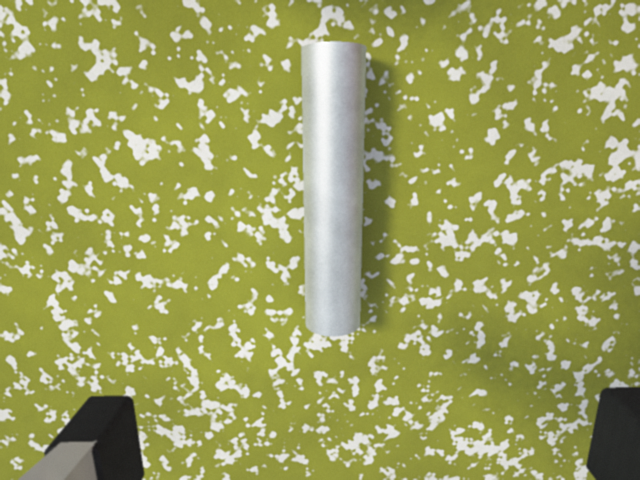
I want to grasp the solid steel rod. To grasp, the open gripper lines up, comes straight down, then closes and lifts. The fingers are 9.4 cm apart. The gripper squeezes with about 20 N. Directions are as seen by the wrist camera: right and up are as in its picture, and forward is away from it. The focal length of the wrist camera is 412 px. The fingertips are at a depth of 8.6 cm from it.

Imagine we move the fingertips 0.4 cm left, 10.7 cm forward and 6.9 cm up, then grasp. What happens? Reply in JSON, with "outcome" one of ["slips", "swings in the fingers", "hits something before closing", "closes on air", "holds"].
{"outcome": "holds"}

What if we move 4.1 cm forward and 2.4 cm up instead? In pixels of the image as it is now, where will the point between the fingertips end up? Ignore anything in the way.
[351, 291]

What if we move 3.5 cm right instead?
[533, 432]
